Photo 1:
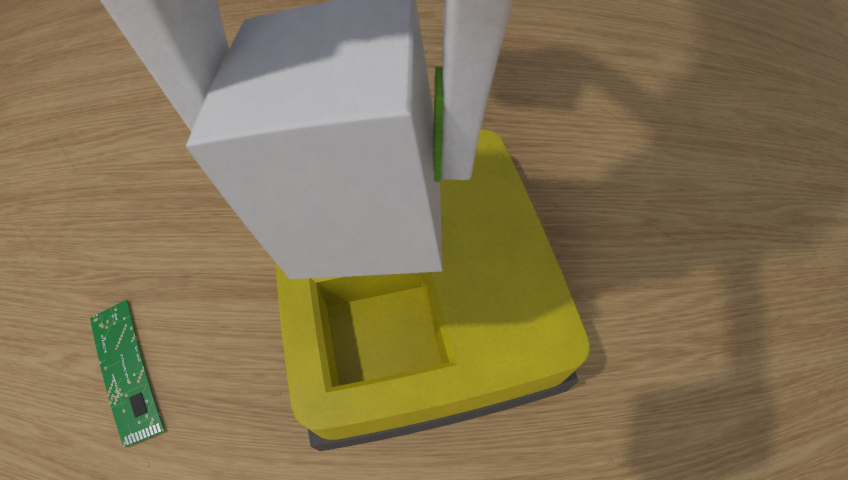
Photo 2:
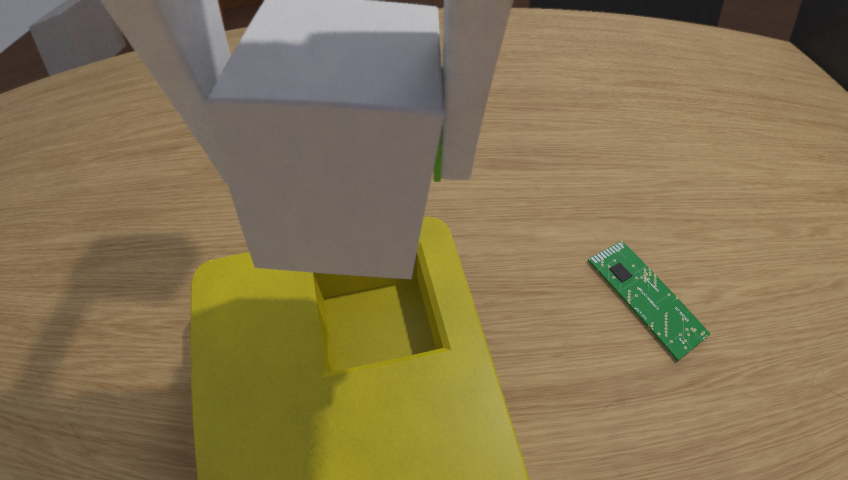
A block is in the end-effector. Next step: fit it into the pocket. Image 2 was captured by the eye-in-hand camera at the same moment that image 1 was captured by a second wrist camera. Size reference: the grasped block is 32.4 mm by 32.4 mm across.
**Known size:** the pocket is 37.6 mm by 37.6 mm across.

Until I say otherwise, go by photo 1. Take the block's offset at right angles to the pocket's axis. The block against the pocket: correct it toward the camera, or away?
toward the camera
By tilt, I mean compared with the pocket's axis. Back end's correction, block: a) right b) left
a
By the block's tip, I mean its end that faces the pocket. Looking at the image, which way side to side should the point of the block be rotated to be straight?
Left
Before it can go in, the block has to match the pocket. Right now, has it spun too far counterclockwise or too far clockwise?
clockwise
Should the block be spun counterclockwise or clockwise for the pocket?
Counterclockwise
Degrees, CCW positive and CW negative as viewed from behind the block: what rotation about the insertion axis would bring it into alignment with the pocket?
13°
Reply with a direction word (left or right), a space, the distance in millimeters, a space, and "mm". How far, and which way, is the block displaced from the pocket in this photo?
right 2.7 mm
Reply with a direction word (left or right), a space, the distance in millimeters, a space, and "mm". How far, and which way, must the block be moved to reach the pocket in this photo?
left 2.7 mm
